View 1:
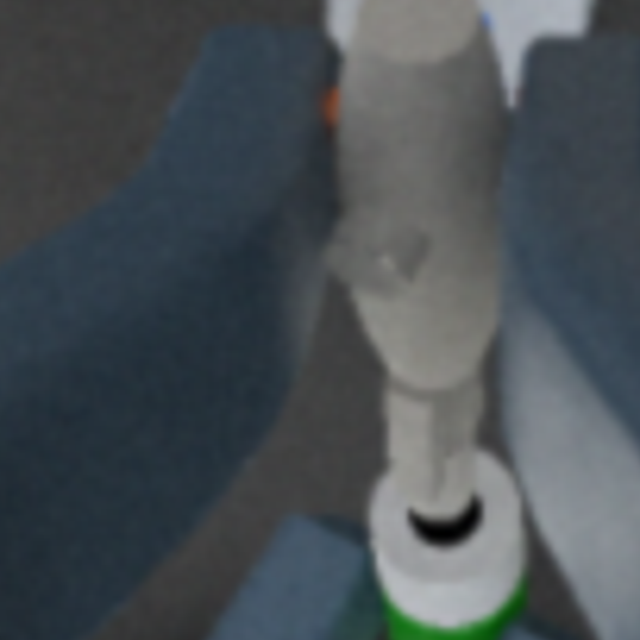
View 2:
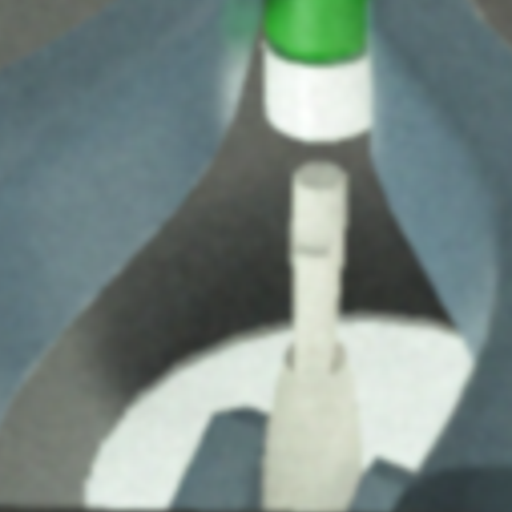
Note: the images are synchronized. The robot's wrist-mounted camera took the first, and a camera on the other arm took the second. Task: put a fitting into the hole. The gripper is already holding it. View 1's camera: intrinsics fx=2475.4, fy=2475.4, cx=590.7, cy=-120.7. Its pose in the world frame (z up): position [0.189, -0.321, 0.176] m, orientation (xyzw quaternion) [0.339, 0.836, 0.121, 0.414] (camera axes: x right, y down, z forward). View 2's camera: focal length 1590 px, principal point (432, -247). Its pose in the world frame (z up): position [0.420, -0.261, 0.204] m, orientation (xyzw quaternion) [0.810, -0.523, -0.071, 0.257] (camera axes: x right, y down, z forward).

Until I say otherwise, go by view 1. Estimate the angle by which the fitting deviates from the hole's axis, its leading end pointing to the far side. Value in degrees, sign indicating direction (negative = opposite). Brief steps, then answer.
If it were straight, the fitting would be seen about 26° from end-on
It's seen about 25° from end-on
Its rear end leans 26 - 25 = 1° to the near side, so its leading end points to the far side
Answer: 1
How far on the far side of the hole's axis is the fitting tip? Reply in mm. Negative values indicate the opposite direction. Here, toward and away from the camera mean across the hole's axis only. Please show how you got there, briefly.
View 1: leading end at (439, 487), hole at (445, 513)
View 2: leading end at (319, 176), hole at (324, 107)
Let g be the gap along the axis, d the offset away from view 1's camera, and s the offset to the right in view 1
s ≈ -0.2 mm
In view 1 it looks 1.6 mm out along the axis: 0.42 g + 0.91 d = 1.6
In view 2 it looks 5.8 mm out along the axis: 0.85 g - 0.39 d - 0.35 s = 5.8
Solving: g = 6.2 mm, d = -1.1 mm
Answer: -1.1
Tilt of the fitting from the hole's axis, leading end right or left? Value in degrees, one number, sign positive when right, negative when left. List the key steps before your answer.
Leading end at (439, 487)
50 mm back along its center line: (420, 37)
If it were straight, that would be at (383, 25)
The difference has a component of 34.5 px right
At about 21.0 px/mm, that's 34.5 / 21.0 = 1.6 mm
Its rear end leans asin(1.6 / 50) = 2° that way, so its leading end points left
Answer: -2
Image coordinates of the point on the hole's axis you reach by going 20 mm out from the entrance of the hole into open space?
(428, 367)
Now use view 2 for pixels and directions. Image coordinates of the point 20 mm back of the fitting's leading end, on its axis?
(315, 364)
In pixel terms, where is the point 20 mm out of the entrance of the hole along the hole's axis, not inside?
(329, 300)
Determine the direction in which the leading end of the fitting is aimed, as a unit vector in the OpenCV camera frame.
[0.04, -0.94, -0.33]
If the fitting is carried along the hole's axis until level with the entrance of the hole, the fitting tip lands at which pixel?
(318, 113)
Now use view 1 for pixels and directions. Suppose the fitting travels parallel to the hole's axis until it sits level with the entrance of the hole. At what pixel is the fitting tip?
(444, 529)
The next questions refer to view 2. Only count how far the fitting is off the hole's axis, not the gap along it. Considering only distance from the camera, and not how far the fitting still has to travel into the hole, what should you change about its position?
Move it farther from the camera
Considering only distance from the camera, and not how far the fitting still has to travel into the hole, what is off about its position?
It is too close to the camera
